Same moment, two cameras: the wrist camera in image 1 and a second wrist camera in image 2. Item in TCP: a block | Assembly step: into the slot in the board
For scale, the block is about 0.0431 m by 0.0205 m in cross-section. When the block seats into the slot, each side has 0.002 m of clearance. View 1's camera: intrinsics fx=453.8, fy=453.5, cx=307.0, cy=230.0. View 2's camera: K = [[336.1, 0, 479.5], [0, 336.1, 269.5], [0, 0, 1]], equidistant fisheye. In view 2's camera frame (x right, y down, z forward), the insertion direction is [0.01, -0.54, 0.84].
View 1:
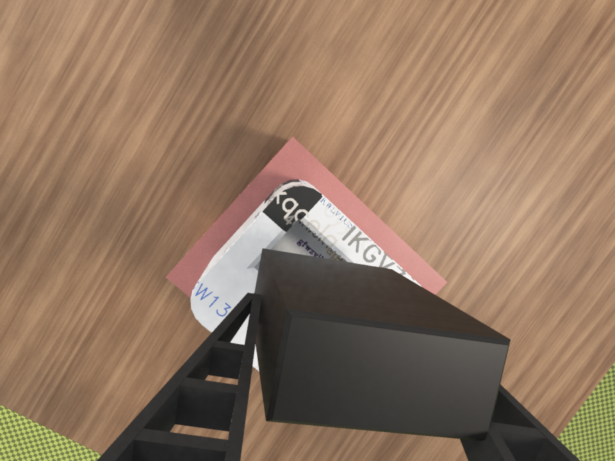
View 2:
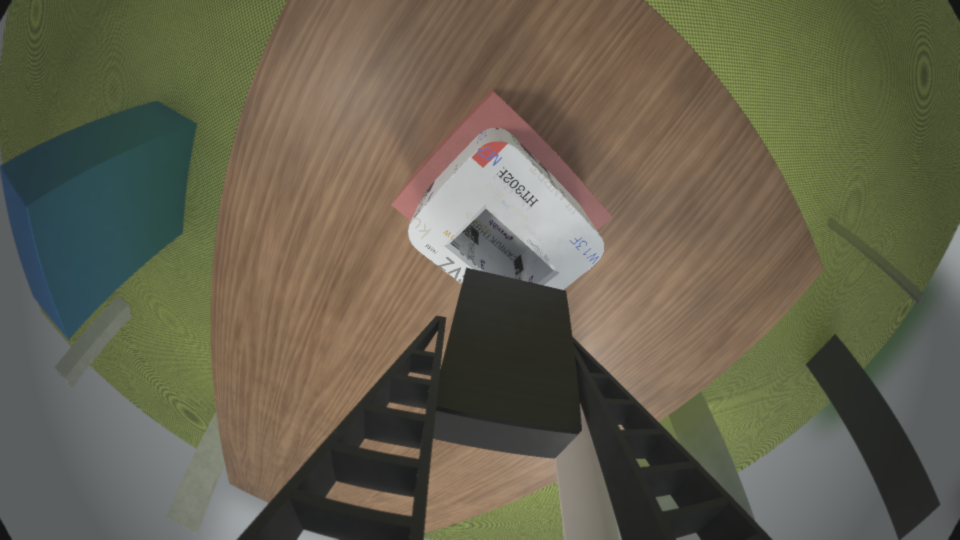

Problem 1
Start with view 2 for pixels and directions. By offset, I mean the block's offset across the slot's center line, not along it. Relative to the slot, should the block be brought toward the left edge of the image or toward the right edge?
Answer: It should be brought toward the left edge.

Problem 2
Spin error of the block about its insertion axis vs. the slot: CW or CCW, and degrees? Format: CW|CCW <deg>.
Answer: CCW 31.7

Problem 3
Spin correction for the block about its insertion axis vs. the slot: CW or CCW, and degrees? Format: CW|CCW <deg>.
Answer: CW 31.7

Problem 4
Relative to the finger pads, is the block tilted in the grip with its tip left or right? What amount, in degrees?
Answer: 4.9 deg right

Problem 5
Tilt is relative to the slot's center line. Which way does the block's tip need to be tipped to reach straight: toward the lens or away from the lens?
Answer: Away from the lens, by 1.9°.

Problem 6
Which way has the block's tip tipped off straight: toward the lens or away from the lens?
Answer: Toward the lens, by 1.9°.

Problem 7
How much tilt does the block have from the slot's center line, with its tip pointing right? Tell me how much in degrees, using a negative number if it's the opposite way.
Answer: 5.8

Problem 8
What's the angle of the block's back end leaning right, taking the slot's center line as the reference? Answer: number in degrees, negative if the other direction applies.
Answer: -5.8

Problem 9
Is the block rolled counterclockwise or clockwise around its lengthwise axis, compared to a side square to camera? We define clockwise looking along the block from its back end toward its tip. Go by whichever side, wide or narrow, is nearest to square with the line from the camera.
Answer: clockwise

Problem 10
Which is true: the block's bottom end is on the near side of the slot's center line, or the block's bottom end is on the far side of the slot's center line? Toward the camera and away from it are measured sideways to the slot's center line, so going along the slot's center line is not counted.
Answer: far side

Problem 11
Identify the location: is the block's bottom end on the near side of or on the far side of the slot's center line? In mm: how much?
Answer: 5.8 mm to the far side
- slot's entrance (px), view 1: [322, 285]
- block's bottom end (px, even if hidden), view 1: [322, 289]
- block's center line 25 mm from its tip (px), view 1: [340, 312]
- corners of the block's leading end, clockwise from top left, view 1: [264, 251], [387, 270], [376, 324], [254, 308]
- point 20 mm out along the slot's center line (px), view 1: [328, 303]
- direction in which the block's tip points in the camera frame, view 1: [-0.16, -0.12, 0.98]
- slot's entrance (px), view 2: [503, 259]
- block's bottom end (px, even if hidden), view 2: [511, 296]
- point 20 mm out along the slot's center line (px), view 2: [505, 283]
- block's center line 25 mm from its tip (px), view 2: [508, 338]
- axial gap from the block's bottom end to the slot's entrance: 21.9 mm
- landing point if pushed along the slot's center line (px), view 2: [508, 269]
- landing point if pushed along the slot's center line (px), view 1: [316, 271]

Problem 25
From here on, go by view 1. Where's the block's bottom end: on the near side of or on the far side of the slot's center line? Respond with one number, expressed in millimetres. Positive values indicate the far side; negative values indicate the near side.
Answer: -6.0

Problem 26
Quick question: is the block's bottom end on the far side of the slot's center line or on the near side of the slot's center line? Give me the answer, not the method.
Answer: near side
